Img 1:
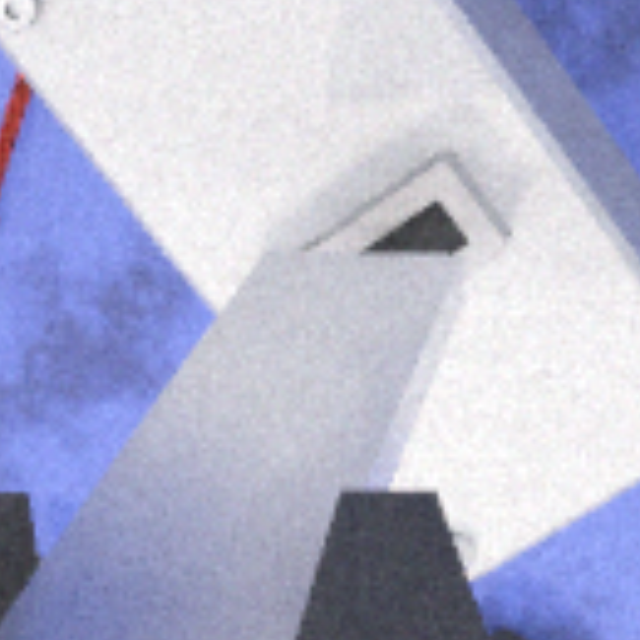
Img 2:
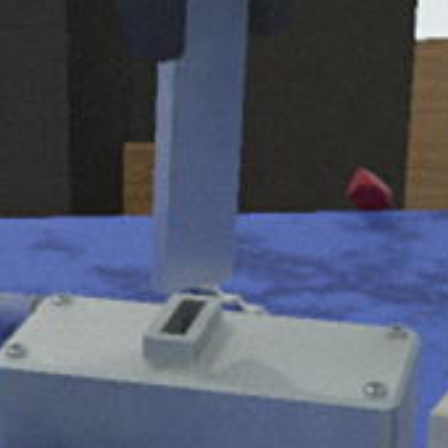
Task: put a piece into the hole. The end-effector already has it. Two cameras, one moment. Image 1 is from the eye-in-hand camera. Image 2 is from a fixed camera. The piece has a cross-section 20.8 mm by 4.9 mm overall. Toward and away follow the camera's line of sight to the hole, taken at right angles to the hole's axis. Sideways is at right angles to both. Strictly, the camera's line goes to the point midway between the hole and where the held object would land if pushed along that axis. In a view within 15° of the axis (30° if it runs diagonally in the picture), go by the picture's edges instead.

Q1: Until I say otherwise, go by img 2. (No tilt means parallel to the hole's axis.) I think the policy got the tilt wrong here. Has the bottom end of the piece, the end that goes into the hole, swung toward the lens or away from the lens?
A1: toward

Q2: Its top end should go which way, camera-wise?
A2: Toward the camera.

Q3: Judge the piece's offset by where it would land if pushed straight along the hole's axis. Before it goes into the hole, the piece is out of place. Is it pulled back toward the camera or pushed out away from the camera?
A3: Pulled back

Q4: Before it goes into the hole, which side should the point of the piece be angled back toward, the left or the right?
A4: It should be angled back toward the right.

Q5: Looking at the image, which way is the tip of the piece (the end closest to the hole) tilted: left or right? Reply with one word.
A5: left

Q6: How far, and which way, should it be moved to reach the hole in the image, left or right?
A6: 1.9 mm left

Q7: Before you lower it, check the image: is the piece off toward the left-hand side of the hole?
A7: No

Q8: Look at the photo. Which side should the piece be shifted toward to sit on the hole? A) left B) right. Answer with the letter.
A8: A
